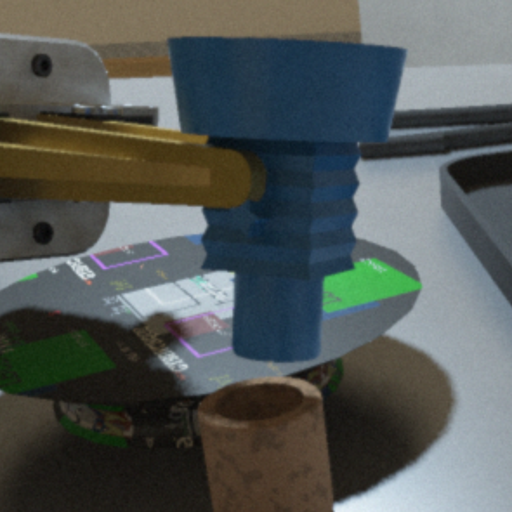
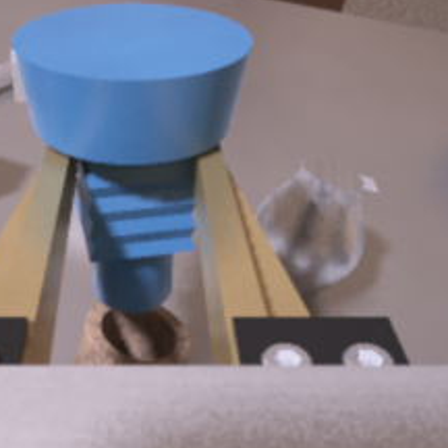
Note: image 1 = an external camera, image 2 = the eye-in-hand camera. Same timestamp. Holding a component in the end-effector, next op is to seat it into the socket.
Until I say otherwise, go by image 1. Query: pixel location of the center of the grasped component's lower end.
(276, 353)

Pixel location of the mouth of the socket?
(259, 401)

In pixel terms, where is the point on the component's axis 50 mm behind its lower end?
(287, 58)

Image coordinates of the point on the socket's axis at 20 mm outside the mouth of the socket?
(244, 295)

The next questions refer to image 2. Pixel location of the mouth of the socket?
(139, 331)

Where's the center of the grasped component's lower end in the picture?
(133, 288)

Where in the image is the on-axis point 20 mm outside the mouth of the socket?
(164, 252)

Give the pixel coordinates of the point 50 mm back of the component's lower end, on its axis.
(132, 48)

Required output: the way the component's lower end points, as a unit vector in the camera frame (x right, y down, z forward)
[0.00, 0.89, 0.46]

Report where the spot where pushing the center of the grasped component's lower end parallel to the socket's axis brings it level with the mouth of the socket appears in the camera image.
(123, 320)

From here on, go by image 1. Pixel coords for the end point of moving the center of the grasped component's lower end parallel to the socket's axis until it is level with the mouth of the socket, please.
(281, 396)

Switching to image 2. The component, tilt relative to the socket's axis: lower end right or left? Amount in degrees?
right, 14 deg

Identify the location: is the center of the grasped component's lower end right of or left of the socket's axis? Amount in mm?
left, 3.7 mm

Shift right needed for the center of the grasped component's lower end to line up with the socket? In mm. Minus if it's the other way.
+3.7

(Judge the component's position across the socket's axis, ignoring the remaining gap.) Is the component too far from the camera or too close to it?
Too far from the camera, by 1.8 mm.
